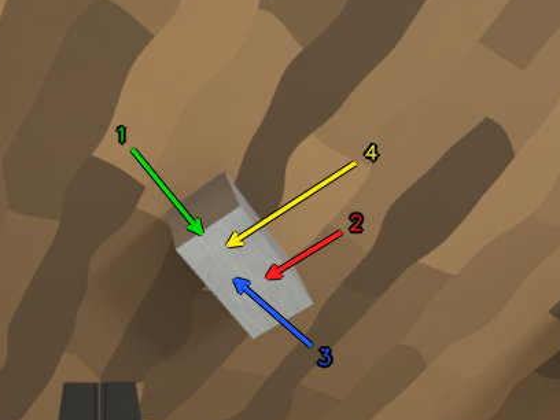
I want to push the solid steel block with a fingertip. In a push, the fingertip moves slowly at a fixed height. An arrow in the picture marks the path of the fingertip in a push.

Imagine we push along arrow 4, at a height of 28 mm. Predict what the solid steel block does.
It slides, and turns counterclockwise by about 30° (seen from above).
